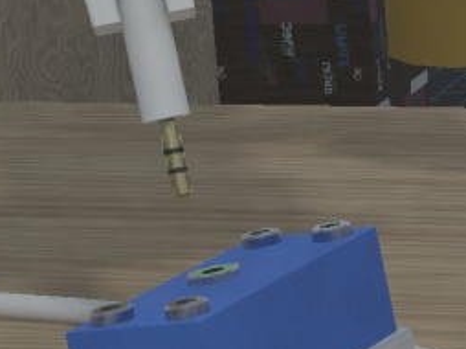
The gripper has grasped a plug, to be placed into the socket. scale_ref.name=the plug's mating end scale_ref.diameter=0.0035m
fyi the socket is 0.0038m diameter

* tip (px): (183, 197)
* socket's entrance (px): (212, 270)
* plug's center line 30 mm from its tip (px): (147, 30)
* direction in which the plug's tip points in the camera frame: [0.21, 0.98, 0.04]
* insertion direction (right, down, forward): [0.18, 0.95, 0.24]
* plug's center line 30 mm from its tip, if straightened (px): (146, 30)
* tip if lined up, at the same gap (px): (203, 229)
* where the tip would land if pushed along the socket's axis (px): (192, 235)

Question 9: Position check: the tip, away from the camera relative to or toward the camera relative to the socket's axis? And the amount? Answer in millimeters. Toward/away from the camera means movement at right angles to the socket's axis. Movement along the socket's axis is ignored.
away, 37.6 mm

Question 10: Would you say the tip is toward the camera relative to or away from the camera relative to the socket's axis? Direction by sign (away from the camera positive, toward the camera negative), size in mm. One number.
37.6

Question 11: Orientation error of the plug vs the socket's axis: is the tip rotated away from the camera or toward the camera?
toward

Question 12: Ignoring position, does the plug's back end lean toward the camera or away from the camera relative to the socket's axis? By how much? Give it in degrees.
away, 12°

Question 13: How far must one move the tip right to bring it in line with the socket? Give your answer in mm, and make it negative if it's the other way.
2.1

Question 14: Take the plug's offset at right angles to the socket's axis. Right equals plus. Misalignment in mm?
-2.1 mm
